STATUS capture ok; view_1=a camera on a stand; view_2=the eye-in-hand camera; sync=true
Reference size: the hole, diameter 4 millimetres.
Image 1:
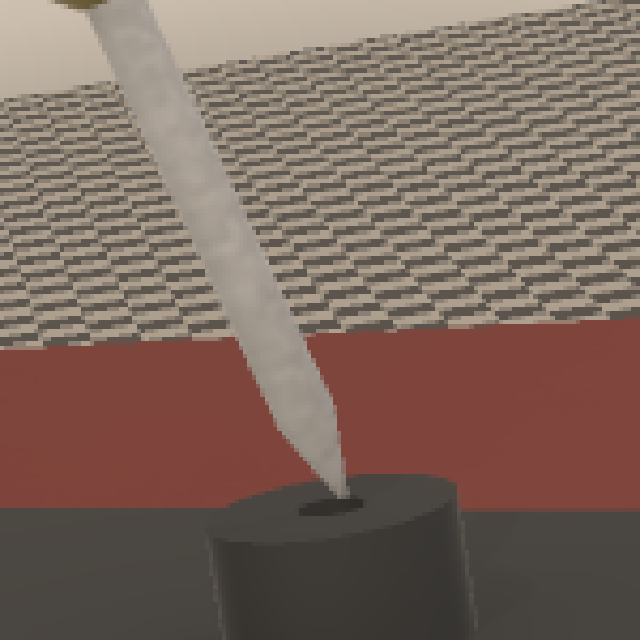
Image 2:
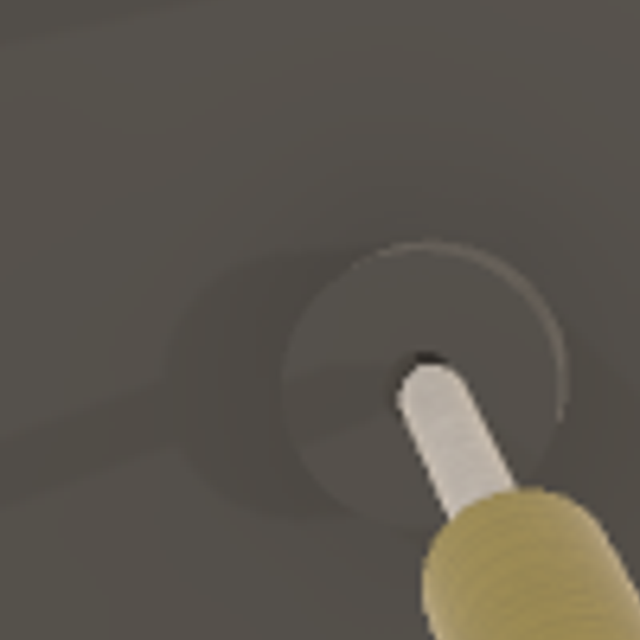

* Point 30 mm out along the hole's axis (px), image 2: (363, 456)
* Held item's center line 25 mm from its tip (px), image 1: (156, 93)
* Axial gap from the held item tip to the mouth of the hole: 1 mm
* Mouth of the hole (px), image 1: (330, 507)

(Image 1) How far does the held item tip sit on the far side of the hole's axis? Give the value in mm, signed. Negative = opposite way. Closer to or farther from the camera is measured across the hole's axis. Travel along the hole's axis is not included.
-1
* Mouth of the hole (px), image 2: (420, 389)
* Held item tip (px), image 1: (343, 497)
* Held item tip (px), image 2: (420, 370)
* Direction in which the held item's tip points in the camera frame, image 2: [-0.20, -0.27, 0.94]
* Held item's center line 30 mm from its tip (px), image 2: (508, 559)

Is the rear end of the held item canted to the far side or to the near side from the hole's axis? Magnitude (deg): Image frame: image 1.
Near side, 3°

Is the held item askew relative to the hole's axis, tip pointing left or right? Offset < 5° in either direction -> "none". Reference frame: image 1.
Right

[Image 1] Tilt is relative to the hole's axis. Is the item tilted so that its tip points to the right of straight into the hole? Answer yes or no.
yes
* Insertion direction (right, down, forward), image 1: [0.15, 0.97, 0.20]
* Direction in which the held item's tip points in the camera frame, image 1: [0.40, 0.88, 0.25]
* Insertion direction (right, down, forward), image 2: [0.00, -0.09, 1.00]
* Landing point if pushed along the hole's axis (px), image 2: (421, 369)
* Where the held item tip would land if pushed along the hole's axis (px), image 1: (345, 507)

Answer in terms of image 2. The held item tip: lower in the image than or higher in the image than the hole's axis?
Higher
